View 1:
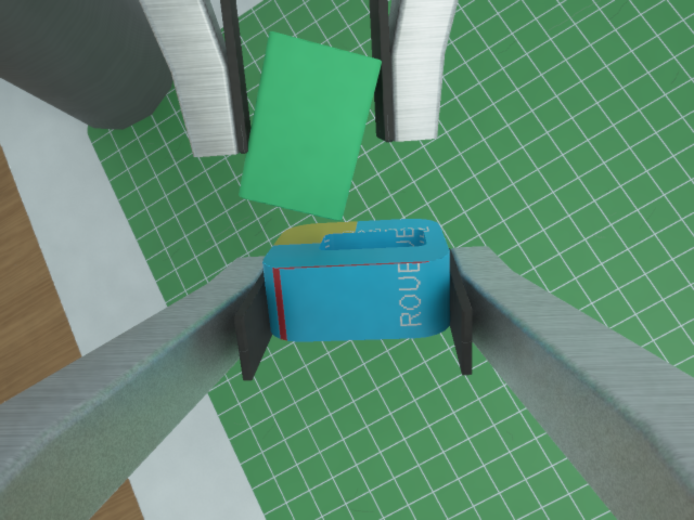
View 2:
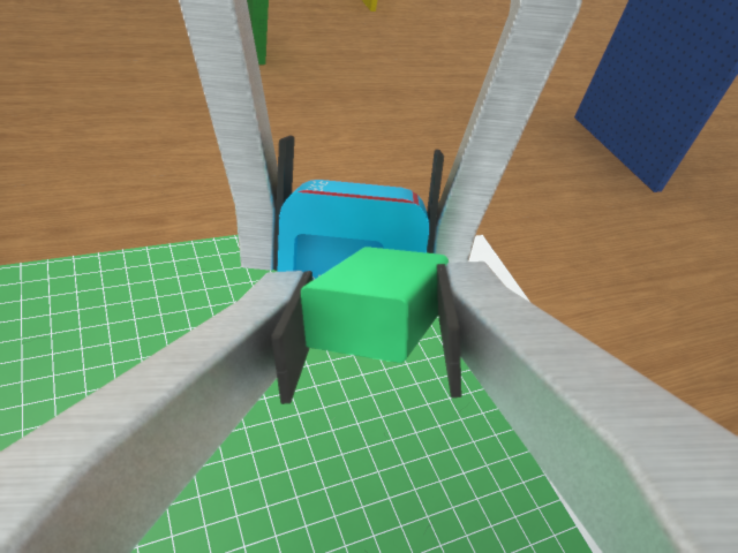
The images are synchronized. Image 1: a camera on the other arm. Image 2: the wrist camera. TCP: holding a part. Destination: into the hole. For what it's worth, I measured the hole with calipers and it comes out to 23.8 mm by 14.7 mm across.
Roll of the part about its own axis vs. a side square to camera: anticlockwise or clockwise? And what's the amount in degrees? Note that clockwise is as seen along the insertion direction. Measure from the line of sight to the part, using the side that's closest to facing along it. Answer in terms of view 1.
2° clockwise
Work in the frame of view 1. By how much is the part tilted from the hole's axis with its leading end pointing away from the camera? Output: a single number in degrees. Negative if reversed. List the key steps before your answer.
If it were straight, the part would be seen about 79° from end-on
It's seen about 77° from end-on
Its tail end leans 79 - 77 = 2° nearer to the camera, so its leading end points further from the camera
=> 2
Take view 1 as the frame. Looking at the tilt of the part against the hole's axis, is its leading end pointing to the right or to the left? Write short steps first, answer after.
Leading end at (292, 203)
30 mm back along its center line: (322, 65)
If it were straight, that would be at (278, 61)
The difference has a component of 44.1 px to the right
At about 4.81 px/mm, that's 44.1 / 4.81 = 9.2 mm
Its tail end leans asin(9.2 / 30) = 18° that way, so its leading end points to the left
=> left
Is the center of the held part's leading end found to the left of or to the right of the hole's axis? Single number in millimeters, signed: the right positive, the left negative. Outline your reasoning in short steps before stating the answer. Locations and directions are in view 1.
Leading end at (292, 203), hole at (372, 239)
Gap along the axis ≈ 9.8 mm
Pushed straight in, it lands at (296, 244)
Its miss has a component of 76.5 px to the left
Scale that way ≈ 4.36 px/mm
Offset = 76.5 / 4.36 = 17.5 mm
=> -17.5
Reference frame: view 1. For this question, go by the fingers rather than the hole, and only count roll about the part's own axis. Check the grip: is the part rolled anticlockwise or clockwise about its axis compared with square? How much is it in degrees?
5° clockwise
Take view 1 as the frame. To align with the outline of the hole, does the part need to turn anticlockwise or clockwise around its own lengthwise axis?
clockwise
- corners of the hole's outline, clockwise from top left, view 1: (325, 234), (423, 229), (427, 245), (317, 250)
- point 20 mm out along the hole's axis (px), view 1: (367, 151)
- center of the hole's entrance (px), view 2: (337, 263)
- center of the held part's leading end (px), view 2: (403, 276)
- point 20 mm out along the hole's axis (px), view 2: (328, 289)
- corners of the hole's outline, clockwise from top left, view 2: (294, 233), (384, 241), (379, 293), (292, 285)
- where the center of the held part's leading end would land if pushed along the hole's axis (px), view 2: (403, 264)
